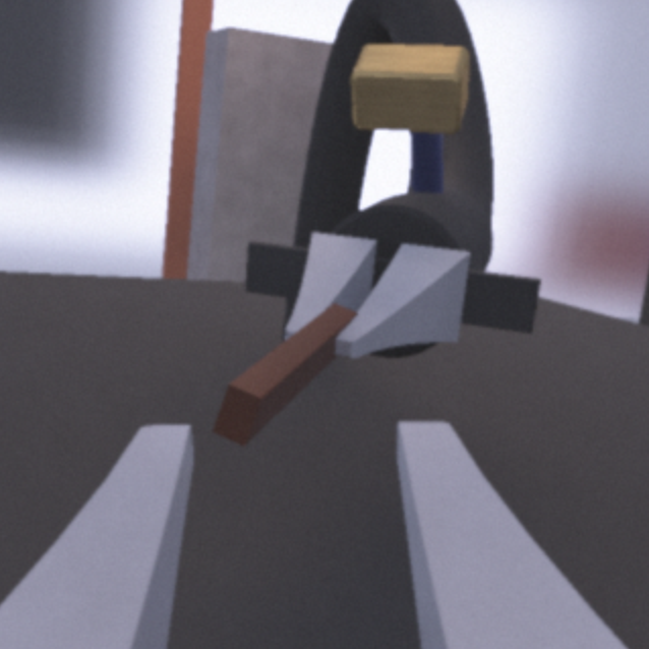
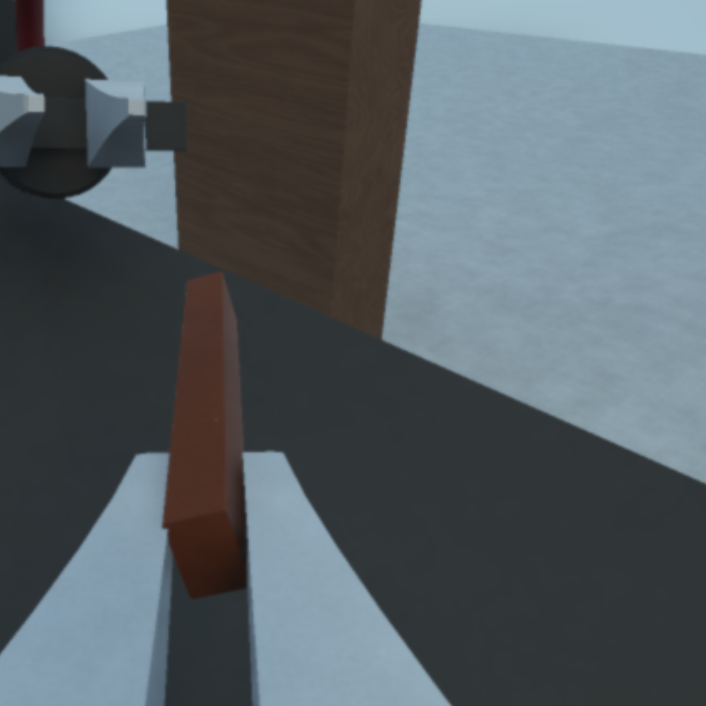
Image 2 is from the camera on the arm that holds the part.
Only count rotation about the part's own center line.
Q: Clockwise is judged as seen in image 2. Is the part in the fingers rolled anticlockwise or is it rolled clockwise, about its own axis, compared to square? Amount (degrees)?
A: anticlockwise, 15°
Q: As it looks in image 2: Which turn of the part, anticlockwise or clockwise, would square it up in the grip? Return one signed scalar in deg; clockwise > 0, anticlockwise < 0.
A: 15
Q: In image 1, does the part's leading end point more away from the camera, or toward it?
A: toward
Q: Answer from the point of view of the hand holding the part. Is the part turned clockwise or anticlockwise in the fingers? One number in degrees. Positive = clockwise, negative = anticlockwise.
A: -15
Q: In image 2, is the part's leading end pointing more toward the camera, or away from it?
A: away
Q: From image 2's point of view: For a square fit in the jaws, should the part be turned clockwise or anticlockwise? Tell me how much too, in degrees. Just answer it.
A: clockwise, 15°
